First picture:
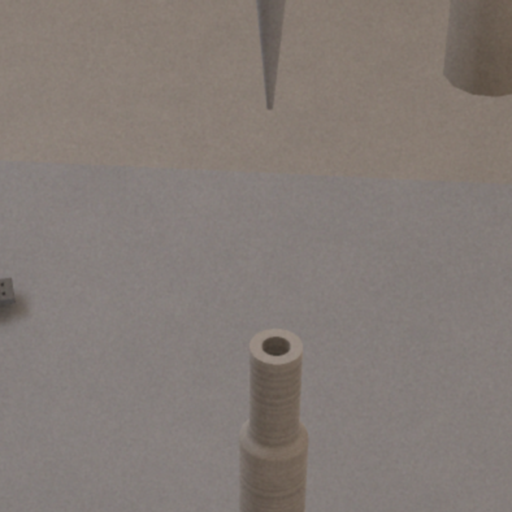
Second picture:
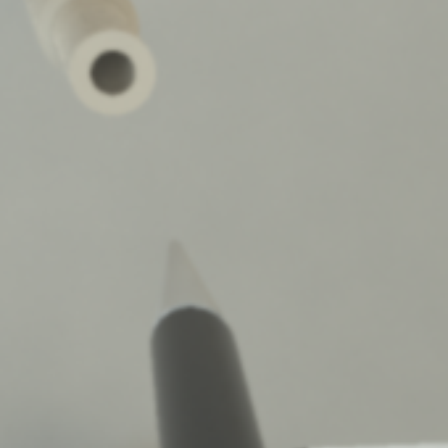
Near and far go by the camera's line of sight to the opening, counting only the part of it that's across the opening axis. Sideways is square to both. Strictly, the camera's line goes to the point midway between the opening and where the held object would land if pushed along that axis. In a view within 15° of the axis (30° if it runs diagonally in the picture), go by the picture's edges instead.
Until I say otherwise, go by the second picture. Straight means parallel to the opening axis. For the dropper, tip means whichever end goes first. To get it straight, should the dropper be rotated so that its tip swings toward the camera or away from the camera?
Toward the camera

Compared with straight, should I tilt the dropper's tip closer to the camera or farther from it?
Closer to the camera.

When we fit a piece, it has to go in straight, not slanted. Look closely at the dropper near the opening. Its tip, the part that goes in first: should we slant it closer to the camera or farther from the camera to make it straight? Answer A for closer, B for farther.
A

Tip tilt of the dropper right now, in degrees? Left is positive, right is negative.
-5°

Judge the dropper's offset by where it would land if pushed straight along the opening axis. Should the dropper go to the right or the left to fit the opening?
It should go to the right.
